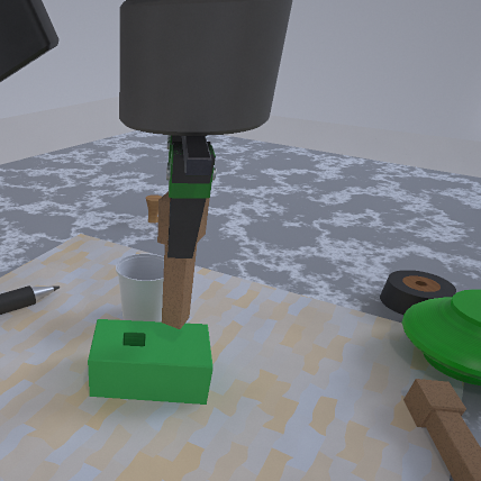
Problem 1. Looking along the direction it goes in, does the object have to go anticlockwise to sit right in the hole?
Yes
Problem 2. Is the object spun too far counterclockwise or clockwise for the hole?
Clockwise
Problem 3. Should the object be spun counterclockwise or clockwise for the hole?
Counterclockwise
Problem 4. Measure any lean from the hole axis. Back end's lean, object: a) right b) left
b
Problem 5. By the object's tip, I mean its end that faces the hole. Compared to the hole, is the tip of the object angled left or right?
Right.
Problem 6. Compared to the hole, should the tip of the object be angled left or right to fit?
Left.
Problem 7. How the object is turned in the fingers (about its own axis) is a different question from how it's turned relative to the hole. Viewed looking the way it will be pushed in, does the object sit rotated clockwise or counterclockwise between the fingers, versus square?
clockwise
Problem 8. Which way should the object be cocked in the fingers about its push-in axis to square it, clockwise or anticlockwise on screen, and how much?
anticlockwise, 28.3°
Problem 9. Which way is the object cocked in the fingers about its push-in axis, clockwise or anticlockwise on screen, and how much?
clockwise, 28.3°
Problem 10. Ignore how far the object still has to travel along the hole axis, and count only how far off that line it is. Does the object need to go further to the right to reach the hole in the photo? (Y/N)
N
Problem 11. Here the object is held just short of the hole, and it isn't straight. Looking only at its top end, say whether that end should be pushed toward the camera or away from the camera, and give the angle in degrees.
Away from the camera, 8.7°
